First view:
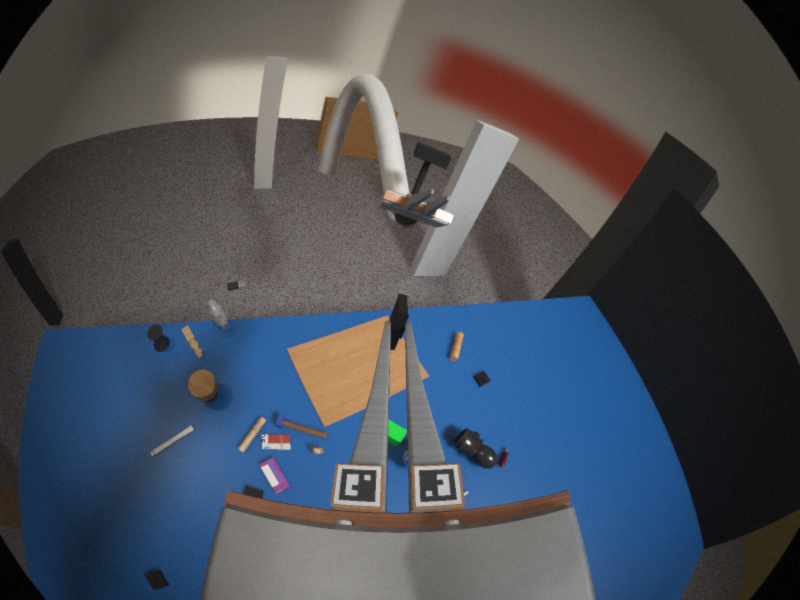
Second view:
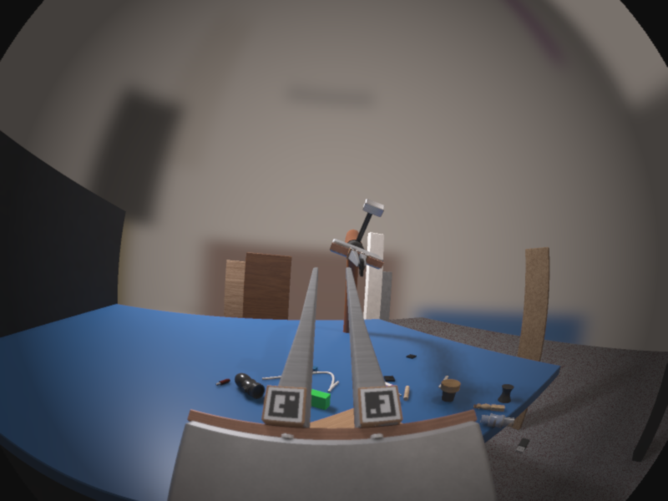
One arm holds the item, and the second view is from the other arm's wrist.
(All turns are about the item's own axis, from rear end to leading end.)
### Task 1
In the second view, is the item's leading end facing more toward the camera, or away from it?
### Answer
toward
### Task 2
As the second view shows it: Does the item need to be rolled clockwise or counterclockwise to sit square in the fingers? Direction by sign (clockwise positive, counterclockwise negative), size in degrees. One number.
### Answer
17
